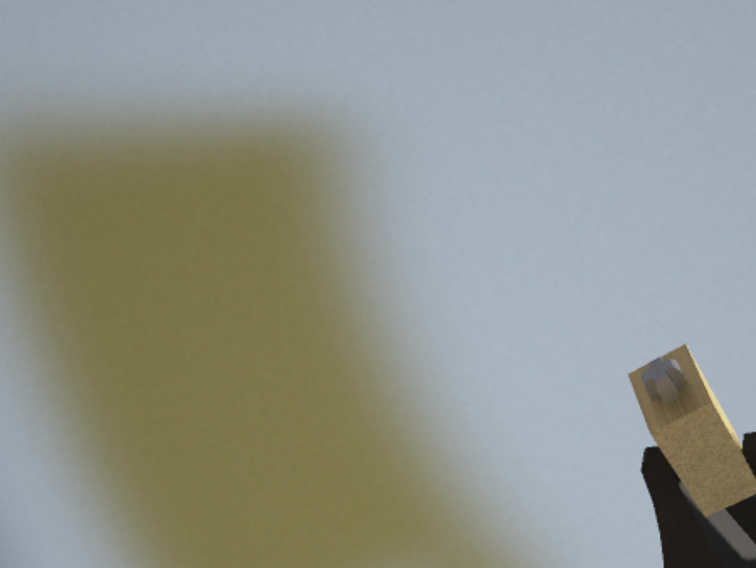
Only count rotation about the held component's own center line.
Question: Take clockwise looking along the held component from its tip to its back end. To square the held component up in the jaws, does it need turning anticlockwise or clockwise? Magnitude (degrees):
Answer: clockwise, 24°
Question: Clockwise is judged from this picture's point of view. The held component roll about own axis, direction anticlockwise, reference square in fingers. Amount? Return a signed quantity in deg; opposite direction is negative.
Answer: 24
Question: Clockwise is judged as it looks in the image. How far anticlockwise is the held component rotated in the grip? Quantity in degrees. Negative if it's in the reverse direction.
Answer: 24
